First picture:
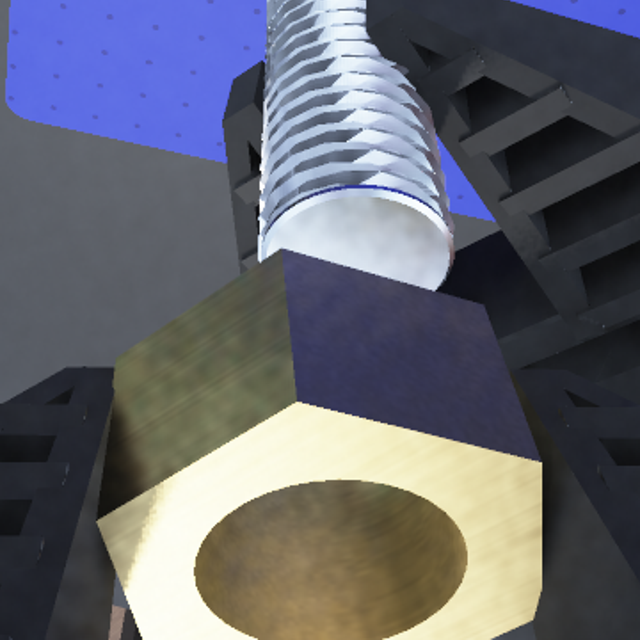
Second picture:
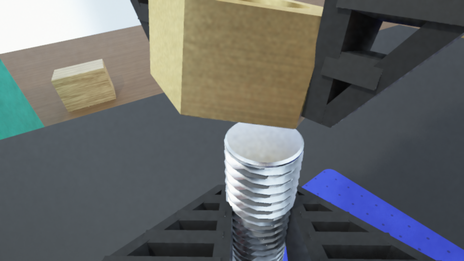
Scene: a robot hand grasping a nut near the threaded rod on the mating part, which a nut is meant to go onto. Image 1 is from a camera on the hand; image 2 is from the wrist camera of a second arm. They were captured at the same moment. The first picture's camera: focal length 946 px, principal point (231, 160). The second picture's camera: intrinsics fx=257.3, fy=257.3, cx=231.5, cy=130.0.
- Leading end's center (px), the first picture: (310, 403)
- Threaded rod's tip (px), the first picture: (356, 262)
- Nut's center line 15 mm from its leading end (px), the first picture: (327, 547)
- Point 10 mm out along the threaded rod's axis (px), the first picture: (363, 343)
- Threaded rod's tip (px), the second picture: (263, 137)
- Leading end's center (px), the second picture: (238, 86)
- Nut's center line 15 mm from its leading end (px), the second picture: (249, 10)
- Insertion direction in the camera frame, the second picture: [0.01, 0.82, 0.58]
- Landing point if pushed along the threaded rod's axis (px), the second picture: (238, 138)
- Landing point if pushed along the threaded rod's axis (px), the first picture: (308, 290)
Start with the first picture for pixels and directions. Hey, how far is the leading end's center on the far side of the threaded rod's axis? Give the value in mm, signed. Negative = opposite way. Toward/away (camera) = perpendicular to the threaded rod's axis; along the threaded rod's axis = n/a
+3.8
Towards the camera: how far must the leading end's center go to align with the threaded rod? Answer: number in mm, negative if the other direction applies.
+3.8
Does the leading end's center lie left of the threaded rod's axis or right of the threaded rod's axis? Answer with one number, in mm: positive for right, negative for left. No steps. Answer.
-5.0
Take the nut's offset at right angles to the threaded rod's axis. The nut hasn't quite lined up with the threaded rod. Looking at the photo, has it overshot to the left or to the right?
It has overshot to the left.
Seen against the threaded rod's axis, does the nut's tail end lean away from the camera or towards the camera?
Towards
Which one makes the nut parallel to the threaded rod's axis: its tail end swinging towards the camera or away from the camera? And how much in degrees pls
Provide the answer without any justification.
Away, 8.5°
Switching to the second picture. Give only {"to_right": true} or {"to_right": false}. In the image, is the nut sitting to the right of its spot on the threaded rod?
{"to_right": false}
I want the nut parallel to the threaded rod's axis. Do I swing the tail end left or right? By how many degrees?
Left, 8.1°
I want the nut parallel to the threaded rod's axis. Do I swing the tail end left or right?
Left
